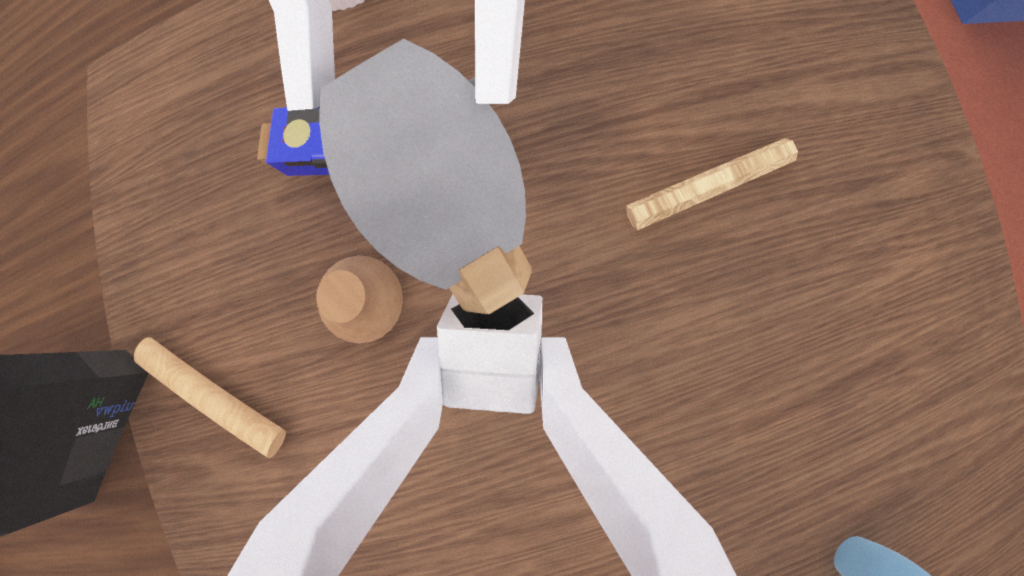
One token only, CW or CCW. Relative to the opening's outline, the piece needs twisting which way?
CW
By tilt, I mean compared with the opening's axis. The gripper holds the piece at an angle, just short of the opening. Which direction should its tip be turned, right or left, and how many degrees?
Left, 28 degrees
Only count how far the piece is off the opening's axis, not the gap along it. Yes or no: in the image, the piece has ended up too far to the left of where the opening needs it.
No
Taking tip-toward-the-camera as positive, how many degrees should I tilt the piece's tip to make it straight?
2 degrees
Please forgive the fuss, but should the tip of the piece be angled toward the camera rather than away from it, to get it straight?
Yes
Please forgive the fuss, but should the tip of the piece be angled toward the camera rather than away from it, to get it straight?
Yes
